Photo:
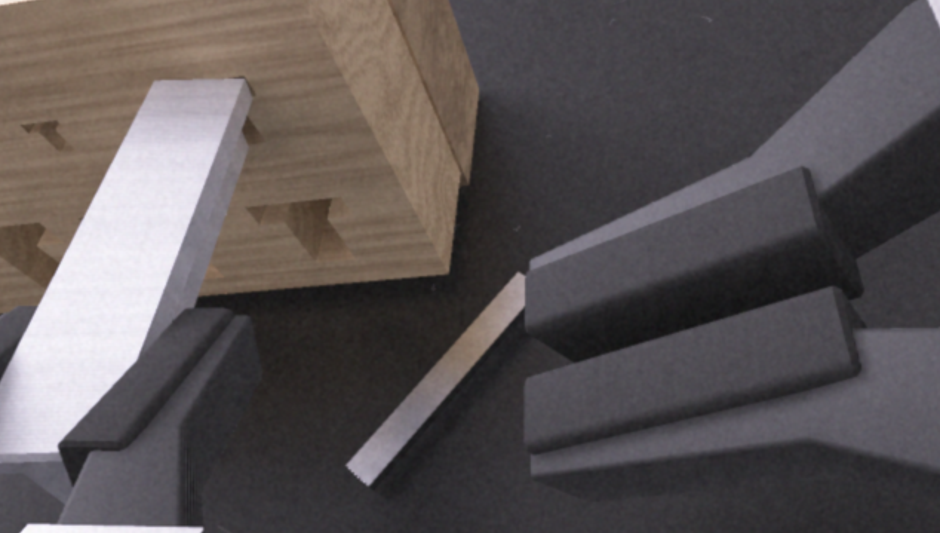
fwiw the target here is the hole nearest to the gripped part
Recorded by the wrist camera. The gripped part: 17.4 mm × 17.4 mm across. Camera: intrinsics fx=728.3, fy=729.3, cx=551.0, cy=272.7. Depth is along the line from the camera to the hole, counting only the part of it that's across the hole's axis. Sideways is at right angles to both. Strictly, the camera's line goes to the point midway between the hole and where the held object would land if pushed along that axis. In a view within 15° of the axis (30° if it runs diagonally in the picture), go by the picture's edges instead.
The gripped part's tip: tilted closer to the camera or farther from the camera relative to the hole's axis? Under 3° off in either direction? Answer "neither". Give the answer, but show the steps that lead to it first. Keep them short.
If it were straight, the gripped part would be seen about 49° from end-on
It's seen about 43° from end-on
Its tail end leans 49 - 43 = 6° closer to the camera, so its tip points farther from the camera
So: farther
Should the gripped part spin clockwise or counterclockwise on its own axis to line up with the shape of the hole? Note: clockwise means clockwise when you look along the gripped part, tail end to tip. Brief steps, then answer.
Across its tip, its midline runs from (177, 113) to (255, 112)
Matched to the hole, that would run from (181, 119) to (252, 106)
So it's rolled about 10° clockwise
So: counterclockwise
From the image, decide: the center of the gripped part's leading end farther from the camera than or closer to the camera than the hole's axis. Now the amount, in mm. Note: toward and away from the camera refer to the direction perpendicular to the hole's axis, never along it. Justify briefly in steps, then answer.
Tip at (216, 112), hole at (227, 114)
Gap along the axis ≈ 1.3 mm
Pushed straight in, it lands at (218, 108)
Its miss has a component of 2.5 px closer to the camera
Scale that way ≈ 3.18 px/mm
Offset = 2.5 / 3.18 = 0.8 mm
So: closer, 0.8 mm
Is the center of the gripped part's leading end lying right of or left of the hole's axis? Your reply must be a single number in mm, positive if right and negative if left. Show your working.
Tip at (216, 112), hole at (227, 114)
Gap along the axis ≈ 1.3 mm
Pushed straight in, it lands at (218, 108)
Its miss has a component of 10.3 px left
Scale that way ≈ 5.42 px/mm
Offset = 10.3 / 5.42 = 1.9 mm
So: -1.9
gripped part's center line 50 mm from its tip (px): (136, 310)
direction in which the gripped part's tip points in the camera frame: [-0.03, -0.77, 0.63]
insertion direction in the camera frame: [0.02, -0.83, 0.56]
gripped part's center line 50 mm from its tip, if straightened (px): (134, 325)
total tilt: 6°
